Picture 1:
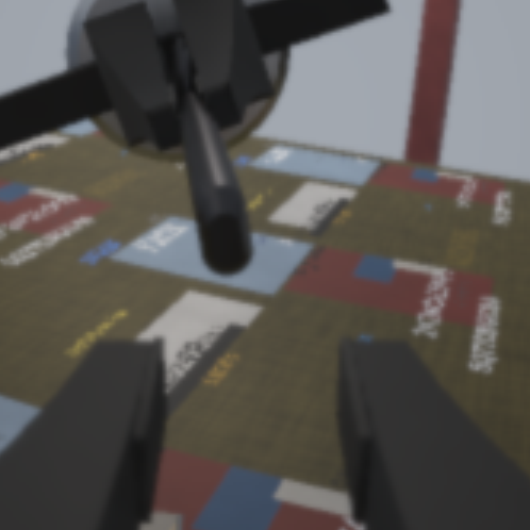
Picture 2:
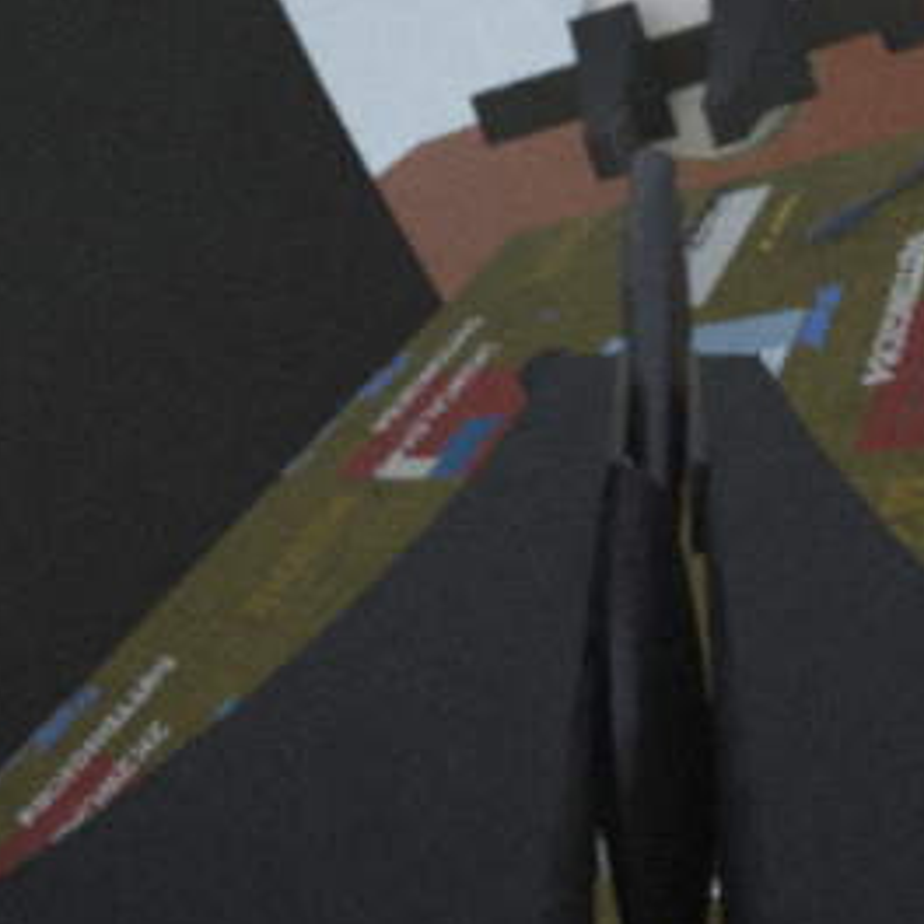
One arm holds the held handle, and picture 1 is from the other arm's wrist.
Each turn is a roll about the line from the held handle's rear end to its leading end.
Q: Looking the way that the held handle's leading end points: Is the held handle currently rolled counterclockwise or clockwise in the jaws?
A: Counterclockwise
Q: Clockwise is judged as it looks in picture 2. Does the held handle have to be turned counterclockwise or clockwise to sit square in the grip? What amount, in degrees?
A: Clockwise, 11 degrees
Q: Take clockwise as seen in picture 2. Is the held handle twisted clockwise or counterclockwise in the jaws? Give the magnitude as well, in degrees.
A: Counterclockwise, 11 degrees
